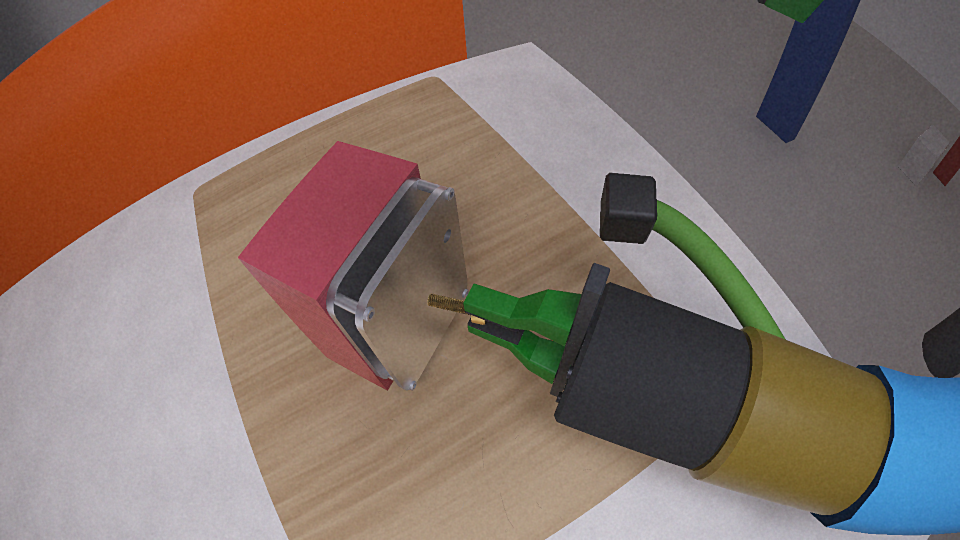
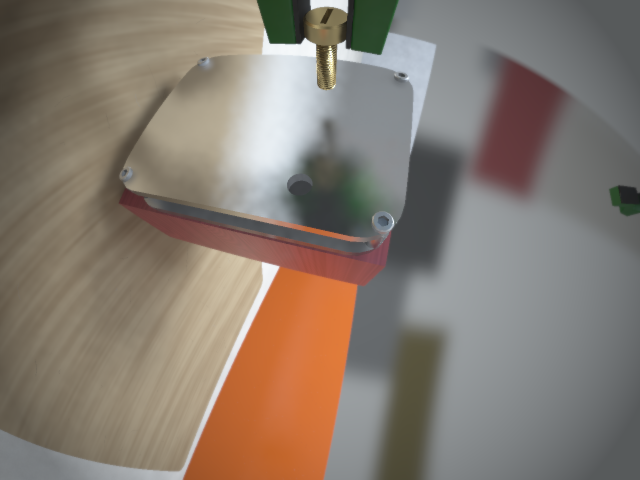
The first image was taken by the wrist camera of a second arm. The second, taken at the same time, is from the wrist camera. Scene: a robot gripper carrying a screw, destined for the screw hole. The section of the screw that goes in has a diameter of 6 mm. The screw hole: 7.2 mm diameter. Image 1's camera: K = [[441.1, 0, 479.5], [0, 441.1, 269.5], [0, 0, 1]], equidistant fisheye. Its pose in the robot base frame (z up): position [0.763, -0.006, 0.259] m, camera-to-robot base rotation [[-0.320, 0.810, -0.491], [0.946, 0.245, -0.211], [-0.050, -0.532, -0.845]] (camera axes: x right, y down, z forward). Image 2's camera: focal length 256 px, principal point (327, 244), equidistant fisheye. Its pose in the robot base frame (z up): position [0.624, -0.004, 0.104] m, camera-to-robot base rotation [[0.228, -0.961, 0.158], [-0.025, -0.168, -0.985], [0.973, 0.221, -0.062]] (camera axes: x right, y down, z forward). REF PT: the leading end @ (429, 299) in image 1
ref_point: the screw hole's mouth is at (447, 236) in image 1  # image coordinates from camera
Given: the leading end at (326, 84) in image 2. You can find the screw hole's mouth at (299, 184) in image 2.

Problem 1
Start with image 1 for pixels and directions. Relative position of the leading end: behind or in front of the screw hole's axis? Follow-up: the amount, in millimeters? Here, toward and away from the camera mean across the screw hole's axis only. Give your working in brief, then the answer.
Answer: Image 1: leading end at (429, 299), screw hole at (447, 236)
Image 2: leading end at (326, 84), screw hole at (299, 184)
Let g be the gap along the axis, d the offset away from image 1's camera, and s the offset downward in image 1
s ≈ 30.4 mm
In image 1 it looks 2.3 mm out along the axis: 0.93 g + 0.36 d - 0.03 s = 2.3
In image 2 it looks 13.9 mm across the axis (right is positive): -1.0 d - 0.04 s = 13.9
Solving: g = 9.3 mm, d = -15.1 mm
So: In front, 15.1 mm
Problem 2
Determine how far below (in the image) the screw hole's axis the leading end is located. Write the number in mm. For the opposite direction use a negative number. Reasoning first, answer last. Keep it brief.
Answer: Leading end at (429, 299), screw hole at (447, 236)
Gap along the axis ≈ 9.2 mm
Pushed straight in, it lands at (412, 291)
Its miss has a component of 65.1 px toward the bottom of the picture
Scale that way ≈ 2.14 px/mm
Offset = 65.1 / 2.14 = 30.4 mm
So: 30.4
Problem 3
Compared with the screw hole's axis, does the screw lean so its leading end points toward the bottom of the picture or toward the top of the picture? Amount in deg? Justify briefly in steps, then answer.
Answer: Leading end at (429, 299)
10 mm back along its center line: (450, 304)
If it were straight, that would be at (449, 307)
The difference has a component of 3.8 px toward the top of the picture
At about 2.27 px/mm, that's 3.8 / 2.27 = 1.7 mm
Its back end leans asin(1.7 / 10) = 10° that way, so its leading end points toward the bottom of the picture
So: Down, 10°
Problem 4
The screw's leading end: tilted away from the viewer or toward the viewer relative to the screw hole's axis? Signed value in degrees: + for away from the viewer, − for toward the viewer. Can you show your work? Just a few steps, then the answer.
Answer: Leading end at (429, 299)
10 mm back along its center line: (450, 304)
If it were straight, that would be at (449, 307)
The difference has a component of 0.3 px away from the viewer
At about 0.71 px/mm, that's 0.3 / 0.71 = 0.4 mm
Its back end leans asin(0.4 / 10) = 2° that way, so its leading end points toward the viewer
So: -2
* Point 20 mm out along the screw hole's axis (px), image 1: (484, 249)
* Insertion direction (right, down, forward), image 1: [-0.90, -0.35, 0.27]
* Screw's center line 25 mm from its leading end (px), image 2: (326, 22)
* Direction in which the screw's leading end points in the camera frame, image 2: [-0.01, 0.12, 0.99]
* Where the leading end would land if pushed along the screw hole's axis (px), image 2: (326, 104)
